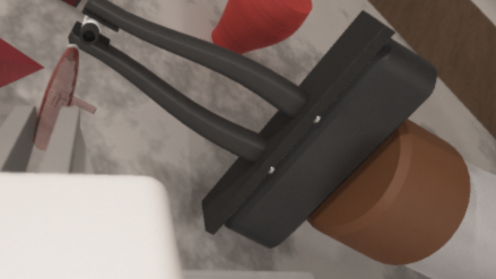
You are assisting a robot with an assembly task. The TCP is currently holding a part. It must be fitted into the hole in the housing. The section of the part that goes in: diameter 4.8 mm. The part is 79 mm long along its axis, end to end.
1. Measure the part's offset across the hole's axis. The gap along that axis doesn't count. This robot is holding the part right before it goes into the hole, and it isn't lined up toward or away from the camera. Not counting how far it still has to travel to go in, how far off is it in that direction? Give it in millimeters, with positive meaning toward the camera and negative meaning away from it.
-2.6 mm
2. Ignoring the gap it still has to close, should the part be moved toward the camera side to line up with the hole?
Yes
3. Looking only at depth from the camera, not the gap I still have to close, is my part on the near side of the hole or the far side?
It's on the far side.
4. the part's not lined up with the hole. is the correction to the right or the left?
to the right
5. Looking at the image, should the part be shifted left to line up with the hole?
No
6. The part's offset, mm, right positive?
-4.9 mm
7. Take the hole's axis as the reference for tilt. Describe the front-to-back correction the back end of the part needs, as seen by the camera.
Leaning away from the camera
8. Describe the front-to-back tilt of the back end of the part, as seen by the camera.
Leaning toward the camera
